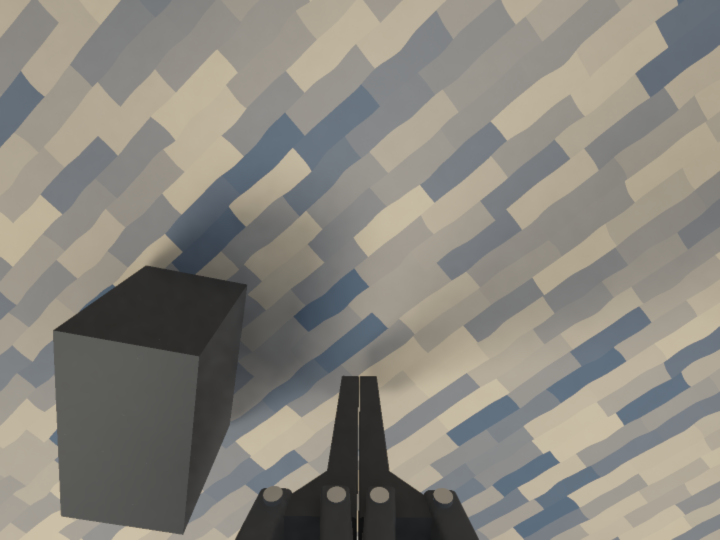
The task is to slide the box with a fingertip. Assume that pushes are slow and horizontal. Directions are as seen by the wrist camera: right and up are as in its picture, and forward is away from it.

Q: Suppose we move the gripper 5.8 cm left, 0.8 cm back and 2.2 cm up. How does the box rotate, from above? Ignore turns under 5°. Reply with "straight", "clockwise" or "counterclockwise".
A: counterclockwise

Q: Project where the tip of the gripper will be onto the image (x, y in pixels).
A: (190, 342)

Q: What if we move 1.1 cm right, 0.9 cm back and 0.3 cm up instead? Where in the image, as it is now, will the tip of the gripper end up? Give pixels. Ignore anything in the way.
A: (392, 399)

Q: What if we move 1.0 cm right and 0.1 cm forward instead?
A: (386, 397)

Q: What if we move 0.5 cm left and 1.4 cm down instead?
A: (345, 437)

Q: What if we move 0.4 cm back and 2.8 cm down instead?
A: (359, 479)
